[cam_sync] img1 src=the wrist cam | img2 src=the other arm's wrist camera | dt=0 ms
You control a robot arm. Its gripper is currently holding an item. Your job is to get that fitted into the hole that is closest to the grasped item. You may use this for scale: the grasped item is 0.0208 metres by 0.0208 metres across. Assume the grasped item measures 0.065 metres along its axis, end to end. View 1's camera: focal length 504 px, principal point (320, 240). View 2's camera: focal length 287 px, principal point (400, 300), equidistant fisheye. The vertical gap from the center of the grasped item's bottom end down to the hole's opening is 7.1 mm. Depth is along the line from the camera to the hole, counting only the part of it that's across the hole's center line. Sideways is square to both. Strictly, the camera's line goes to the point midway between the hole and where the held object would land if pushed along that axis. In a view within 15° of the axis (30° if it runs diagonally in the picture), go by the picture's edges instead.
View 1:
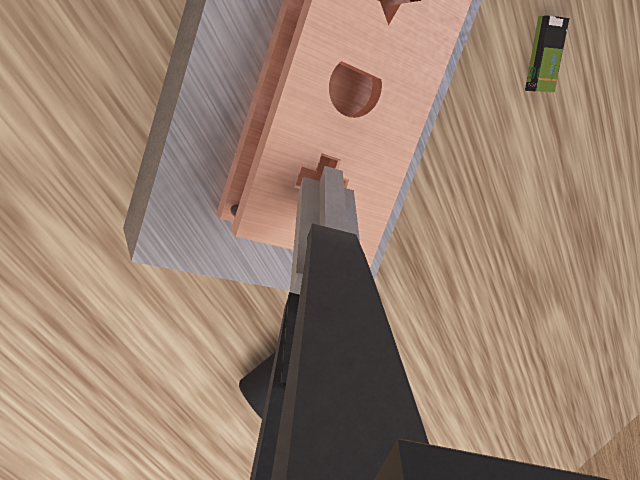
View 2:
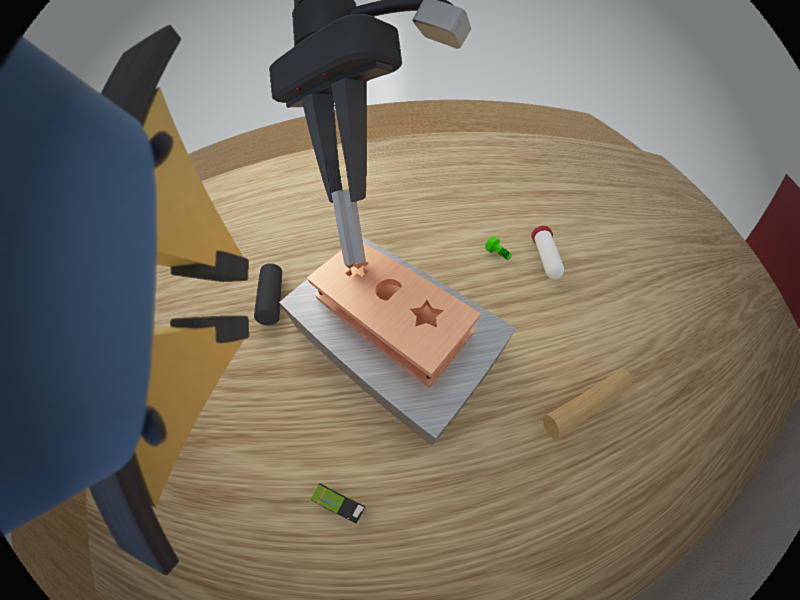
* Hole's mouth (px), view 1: (322, 183)
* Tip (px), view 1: (326, 190)
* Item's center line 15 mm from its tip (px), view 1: (326, 208)
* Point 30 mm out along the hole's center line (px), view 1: (356, 201)
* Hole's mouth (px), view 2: (356, 268)
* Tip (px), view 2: (355, 261)
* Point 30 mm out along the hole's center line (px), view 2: (351, 244)
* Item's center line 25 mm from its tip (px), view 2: (350, 235)
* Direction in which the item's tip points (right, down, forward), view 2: [0.11, 0.88, 0.46]
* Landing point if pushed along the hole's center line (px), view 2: (356, 266)
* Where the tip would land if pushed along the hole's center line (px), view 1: (318, 186)
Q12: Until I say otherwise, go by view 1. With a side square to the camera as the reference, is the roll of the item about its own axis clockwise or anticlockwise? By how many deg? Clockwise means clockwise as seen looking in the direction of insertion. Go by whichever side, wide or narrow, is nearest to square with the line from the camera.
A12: 17° clockwise
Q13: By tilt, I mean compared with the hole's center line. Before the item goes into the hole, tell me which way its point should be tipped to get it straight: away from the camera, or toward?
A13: Toward
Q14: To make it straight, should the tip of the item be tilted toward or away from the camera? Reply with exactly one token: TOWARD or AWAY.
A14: TOWARD
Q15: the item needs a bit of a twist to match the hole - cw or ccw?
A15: cw
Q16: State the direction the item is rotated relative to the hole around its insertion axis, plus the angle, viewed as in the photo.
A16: counterclockwise, 8°
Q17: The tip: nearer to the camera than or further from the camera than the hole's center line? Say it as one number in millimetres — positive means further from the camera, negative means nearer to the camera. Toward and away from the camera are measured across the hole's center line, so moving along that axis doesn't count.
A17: -1
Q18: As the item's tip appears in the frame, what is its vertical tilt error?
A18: Tip tilted up
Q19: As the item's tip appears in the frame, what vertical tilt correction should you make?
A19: Tip tilted down
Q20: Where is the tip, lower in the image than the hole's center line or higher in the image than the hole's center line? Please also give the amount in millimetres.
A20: 2 mm lower
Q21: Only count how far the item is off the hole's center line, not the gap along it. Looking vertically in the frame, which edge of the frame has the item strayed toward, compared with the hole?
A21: The bottom edge
